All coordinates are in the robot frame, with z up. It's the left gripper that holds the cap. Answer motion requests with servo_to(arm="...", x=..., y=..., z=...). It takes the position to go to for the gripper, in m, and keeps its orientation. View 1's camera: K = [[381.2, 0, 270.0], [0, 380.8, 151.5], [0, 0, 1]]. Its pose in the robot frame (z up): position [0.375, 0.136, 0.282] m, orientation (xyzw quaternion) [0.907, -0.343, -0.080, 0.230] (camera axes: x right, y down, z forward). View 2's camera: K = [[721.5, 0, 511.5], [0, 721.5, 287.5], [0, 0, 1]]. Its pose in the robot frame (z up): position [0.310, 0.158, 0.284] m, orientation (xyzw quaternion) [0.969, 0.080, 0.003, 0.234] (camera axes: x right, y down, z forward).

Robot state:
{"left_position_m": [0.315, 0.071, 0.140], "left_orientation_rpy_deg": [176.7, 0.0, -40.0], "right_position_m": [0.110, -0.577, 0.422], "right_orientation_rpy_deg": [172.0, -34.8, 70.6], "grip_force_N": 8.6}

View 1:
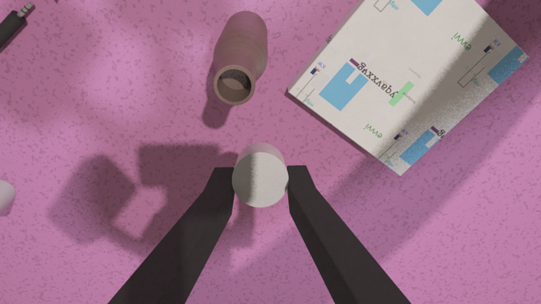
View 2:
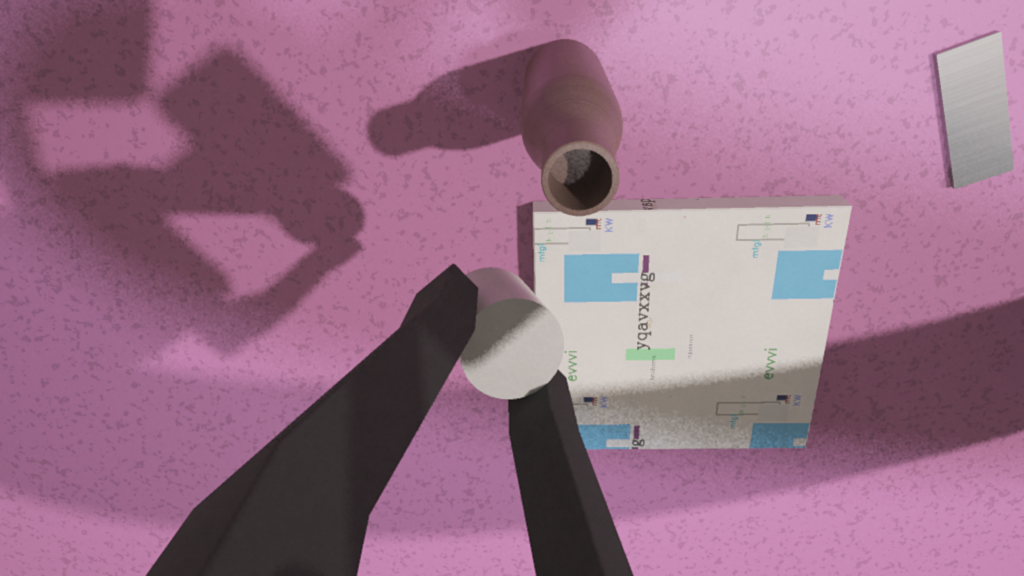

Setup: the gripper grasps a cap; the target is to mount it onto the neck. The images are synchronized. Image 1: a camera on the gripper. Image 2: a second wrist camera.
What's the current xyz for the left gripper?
[0.315, 0.071, 0.140]

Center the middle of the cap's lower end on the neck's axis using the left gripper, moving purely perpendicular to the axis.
servo_to(arm="left", x=0.332, y=0.107, z=0.140)
